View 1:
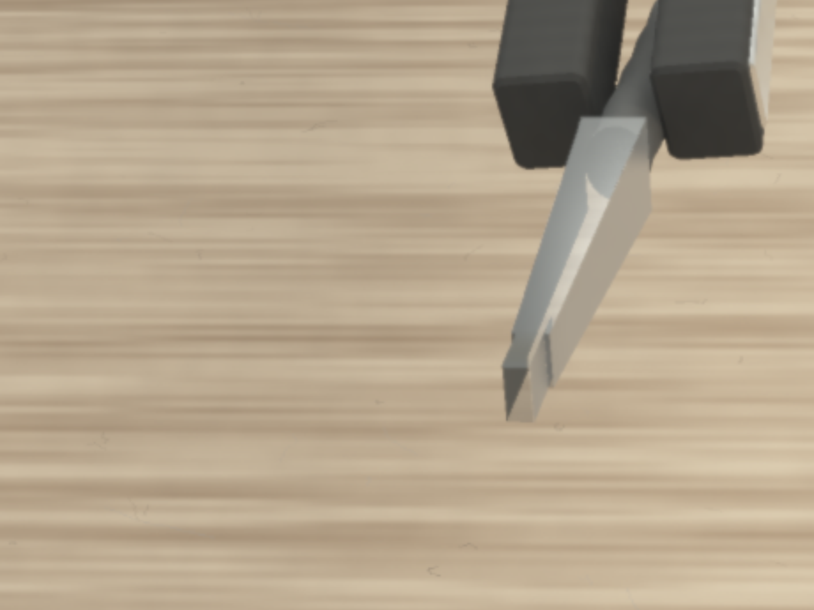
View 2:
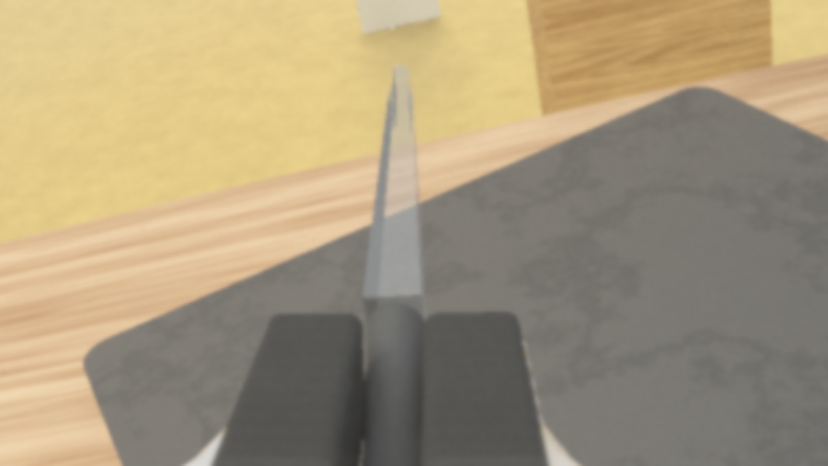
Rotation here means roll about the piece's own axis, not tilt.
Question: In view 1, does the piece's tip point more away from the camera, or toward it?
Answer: Toward

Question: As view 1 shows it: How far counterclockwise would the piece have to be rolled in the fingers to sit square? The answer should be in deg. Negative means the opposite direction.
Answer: 4

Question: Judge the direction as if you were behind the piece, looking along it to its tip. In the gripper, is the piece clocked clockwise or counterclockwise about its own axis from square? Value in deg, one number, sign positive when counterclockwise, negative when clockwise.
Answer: 4

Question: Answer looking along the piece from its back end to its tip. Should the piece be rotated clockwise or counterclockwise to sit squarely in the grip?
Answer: Clockwise
